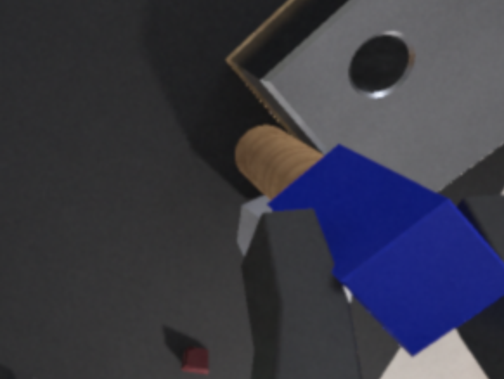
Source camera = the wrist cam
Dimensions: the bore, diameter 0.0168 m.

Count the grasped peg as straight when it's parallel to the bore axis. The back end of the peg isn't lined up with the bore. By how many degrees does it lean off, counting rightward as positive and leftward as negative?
-5°
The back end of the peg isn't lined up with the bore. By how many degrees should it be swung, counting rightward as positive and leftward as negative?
+5°
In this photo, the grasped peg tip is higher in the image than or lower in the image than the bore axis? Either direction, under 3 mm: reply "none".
Lower
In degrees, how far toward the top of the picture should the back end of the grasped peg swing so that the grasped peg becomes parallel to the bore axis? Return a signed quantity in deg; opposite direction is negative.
-8
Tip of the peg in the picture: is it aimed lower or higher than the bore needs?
lower
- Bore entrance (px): [381, 65]
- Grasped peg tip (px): [262, 152]
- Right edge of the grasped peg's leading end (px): [290, 153]
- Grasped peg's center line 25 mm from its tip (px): [287, 172]
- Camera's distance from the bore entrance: 21.2 cm
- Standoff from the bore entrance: 2.9 mm
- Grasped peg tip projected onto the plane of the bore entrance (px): [259, 149]
